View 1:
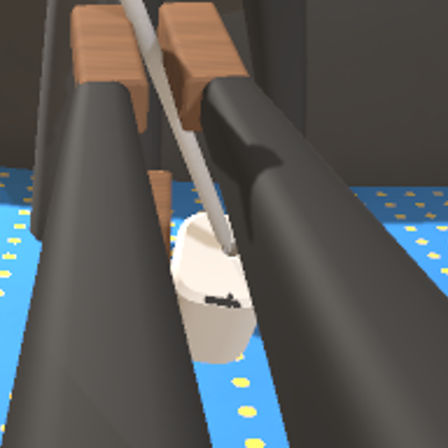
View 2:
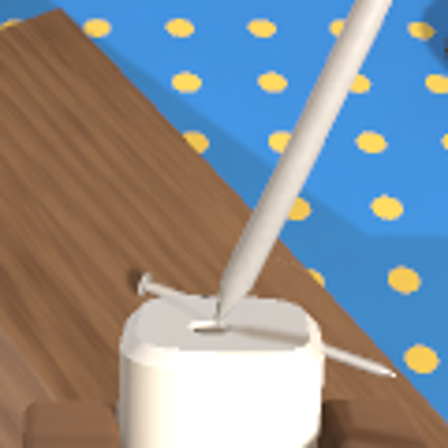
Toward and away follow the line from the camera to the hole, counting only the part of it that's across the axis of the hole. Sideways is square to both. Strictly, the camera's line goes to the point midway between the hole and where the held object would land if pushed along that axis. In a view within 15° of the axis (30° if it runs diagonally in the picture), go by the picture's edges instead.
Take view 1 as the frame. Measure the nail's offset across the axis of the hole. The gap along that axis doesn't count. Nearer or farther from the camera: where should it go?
farther
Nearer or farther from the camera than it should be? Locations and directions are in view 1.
nearer
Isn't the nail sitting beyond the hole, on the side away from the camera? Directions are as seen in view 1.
No
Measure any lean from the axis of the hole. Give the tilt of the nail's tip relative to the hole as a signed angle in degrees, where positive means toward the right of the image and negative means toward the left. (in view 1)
+23.4°
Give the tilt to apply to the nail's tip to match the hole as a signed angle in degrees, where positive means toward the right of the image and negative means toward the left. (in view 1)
-23.4°
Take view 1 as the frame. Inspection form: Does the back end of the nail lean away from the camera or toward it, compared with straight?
The back end leans 1.8° away from the camera.
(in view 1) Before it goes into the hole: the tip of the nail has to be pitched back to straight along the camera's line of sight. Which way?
Away from the lens
